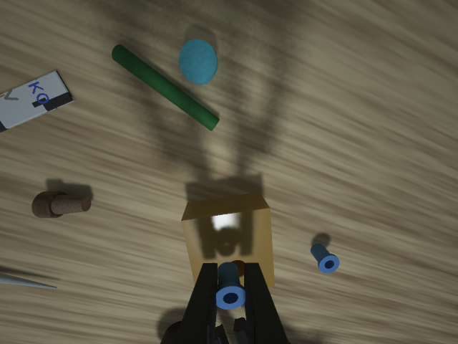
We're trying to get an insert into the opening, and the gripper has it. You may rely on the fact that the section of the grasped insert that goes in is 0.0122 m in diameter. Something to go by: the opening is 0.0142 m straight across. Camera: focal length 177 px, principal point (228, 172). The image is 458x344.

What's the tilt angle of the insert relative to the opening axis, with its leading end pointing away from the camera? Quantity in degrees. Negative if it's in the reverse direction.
-3.9

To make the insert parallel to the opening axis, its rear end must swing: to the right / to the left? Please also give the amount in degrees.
0.9° left

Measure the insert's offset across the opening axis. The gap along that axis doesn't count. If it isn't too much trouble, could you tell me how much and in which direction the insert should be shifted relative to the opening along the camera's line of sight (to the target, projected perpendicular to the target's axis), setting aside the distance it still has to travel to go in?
12 mm away from the camera
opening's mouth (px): (237, 269)
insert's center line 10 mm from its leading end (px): (229, 285)
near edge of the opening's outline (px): (236, 260)
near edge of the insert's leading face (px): (226, 261)
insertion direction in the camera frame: [-0.08, -0.26, 0.96]
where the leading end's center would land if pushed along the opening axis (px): (226, 256)
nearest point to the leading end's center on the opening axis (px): (239, 283)
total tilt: 4.0°
